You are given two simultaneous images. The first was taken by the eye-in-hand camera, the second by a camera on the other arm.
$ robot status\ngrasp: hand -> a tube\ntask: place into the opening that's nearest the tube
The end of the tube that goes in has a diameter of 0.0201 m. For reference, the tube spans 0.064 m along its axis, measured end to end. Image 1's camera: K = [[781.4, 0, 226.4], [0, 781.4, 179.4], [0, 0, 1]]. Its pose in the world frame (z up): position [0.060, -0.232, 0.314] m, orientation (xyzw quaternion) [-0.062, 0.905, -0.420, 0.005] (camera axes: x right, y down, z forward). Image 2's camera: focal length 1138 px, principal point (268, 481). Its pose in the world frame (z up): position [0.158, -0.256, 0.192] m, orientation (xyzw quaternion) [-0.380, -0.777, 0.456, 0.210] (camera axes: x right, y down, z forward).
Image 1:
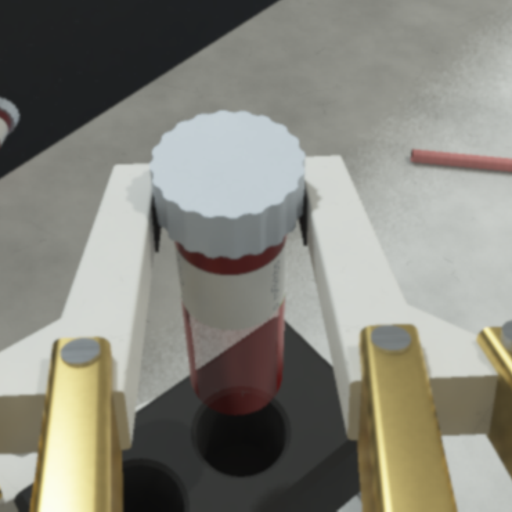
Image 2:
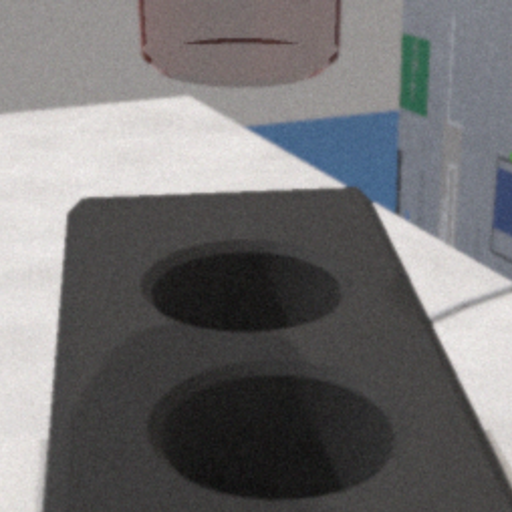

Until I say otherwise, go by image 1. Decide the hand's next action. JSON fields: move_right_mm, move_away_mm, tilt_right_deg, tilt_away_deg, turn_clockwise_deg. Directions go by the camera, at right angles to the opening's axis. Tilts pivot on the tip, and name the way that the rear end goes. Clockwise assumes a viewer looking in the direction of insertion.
{"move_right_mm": 0.5, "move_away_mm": -0.1, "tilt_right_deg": 0, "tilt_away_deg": 0, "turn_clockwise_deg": 0}
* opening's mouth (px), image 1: (240, 430)
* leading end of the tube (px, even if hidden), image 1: (236, 375)
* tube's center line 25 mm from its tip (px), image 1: (233, 306)
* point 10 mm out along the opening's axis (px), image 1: (240, 409)
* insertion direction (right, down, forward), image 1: [0.03, 0.71, 0.70]
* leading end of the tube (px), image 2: (240, 61)
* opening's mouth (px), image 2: (246, 282)
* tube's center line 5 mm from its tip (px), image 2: (240, 9)
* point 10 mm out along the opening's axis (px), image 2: (245, 199)
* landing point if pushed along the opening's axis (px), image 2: (243, 283)
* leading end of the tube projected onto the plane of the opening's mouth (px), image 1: (238, 430)
